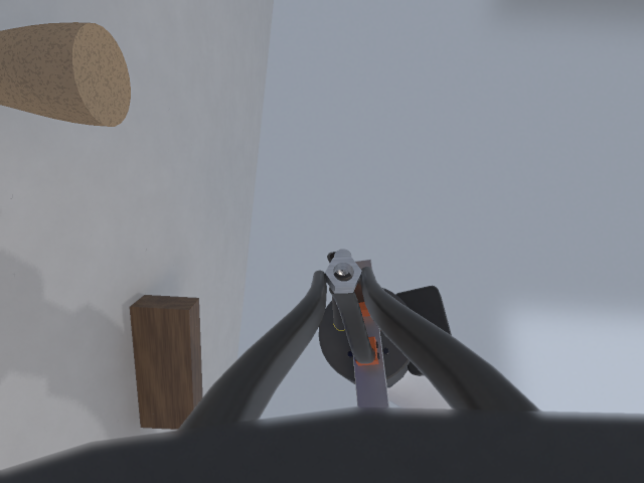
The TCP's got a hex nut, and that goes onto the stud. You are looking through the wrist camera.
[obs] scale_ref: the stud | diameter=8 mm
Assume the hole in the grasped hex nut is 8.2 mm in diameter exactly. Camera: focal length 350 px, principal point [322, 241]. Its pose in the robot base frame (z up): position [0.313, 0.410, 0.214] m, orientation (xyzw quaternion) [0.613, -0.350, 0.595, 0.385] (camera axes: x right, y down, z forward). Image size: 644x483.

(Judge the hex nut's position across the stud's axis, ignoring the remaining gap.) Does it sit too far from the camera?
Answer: No.
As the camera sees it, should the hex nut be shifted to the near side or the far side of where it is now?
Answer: the far side
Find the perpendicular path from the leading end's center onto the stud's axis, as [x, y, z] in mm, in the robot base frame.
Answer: [12.0, 0.0, 0.0]
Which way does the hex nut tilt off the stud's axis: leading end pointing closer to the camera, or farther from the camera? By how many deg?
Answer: 3° closer
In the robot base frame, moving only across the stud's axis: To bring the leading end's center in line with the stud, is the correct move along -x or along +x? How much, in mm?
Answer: 12.0 mm +x
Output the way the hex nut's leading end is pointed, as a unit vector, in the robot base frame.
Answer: [-0.05, -1.00, 0.00]
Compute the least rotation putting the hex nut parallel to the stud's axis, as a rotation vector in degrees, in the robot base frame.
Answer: [-4, 0, 3]
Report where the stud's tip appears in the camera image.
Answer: [342, 256]
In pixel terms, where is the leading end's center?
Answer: [342, 278]
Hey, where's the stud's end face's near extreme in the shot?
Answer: [342, 264]
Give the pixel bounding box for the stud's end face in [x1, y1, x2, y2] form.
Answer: [334, 248, 351, 264]
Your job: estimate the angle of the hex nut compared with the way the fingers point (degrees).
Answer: 42
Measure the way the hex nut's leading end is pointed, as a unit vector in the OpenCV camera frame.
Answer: [-0.03, 0.50, 0.87]
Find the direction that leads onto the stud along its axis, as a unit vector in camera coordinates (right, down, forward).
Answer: [0.05, 0.46, 0.89]
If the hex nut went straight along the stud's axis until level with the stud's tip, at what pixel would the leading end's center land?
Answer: [342, 282]
